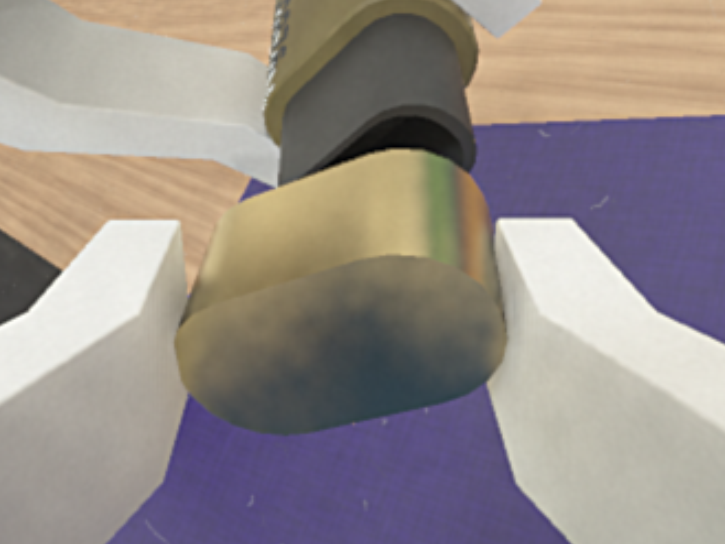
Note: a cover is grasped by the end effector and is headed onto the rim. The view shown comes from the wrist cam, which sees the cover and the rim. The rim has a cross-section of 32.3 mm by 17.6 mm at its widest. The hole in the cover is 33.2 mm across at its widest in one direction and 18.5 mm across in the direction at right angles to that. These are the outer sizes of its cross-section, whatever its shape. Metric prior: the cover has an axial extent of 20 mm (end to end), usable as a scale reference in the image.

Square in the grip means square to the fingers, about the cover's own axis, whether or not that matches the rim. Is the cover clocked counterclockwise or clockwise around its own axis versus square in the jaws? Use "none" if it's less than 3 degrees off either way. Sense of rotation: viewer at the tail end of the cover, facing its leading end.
Counterclockwise
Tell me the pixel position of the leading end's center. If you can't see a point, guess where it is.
(345, 243)
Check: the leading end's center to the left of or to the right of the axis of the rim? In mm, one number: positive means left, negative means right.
3.8
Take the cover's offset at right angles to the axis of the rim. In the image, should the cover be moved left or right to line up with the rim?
Right
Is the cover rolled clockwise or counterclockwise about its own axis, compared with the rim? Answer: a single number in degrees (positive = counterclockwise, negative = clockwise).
-22
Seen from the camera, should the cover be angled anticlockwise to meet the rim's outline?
Yes
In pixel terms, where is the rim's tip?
(371, 187)
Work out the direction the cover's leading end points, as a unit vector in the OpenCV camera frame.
[0.11, -0.61, 0.79]
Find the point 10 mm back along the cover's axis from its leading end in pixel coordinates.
(339, 296)
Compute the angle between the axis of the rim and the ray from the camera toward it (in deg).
43
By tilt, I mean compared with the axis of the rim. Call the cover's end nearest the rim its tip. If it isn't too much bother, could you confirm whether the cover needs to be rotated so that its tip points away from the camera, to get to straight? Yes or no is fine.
No
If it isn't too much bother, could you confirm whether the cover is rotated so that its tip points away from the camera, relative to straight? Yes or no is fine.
Yes
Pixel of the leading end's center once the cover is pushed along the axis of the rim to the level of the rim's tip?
(344, 179)
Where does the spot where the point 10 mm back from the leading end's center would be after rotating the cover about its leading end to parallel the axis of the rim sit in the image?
(346, 305)
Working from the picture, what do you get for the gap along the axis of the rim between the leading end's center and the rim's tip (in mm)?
12.4
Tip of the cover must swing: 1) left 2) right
1
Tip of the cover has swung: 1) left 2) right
2
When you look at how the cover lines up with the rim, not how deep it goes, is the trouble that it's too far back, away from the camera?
No
